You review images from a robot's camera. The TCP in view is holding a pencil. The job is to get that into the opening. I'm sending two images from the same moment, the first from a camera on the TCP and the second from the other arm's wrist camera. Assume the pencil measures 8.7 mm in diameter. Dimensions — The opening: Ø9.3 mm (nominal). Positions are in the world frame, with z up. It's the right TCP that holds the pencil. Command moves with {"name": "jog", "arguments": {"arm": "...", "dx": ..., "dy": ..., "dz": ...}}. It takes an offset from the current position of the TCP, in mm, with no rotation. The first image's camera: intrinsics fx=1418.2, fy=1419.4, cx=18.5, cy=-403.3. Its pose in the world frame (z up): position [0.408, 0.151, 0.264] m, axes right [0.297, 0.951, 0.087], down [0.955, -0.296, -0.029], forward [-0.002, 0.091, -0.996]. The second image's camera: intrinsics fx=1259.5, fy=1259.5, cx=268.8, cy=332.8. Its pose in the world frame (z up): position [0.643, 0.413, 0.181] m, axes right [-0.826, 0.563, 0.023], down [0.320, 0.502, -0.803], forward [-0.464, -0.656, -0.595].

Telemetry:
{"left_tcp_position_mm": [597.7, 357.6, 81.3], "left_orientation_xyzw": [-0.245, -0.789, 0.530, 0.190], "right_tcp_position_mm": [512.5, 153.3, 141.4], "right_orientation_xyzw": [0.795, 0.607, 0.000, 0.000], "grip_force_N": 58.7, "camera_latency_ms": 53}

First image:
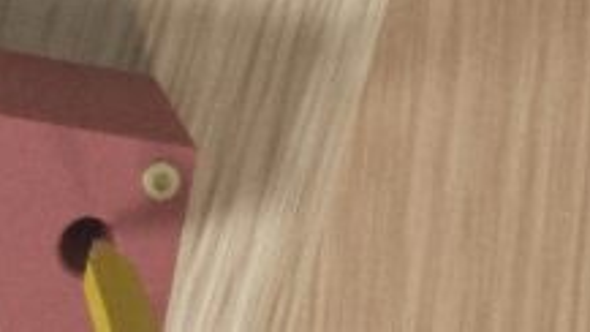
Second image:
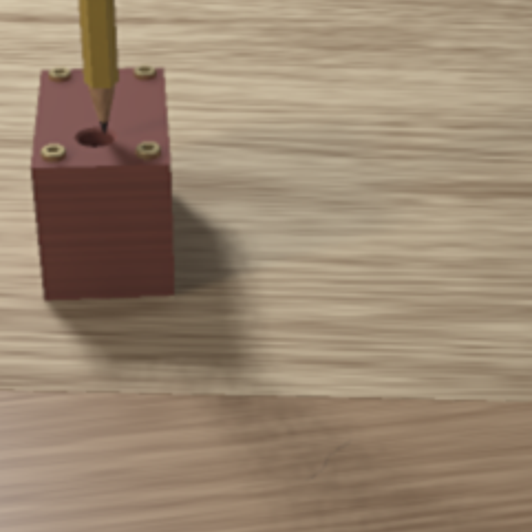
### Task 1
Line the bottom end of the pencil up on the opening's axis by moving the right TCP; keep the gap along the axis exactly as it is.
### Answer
{"name": "jog", "arguments": {"arm": "right", "dx": 1.7, "dy": -1.7, "dz": 0.0}}
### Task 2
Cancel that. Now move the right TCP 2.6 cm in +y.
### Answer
{"name": "jog", "arguments": {"arm": "right", "dx": 0.0, "dy": 26.0, "dz": 0.0}}
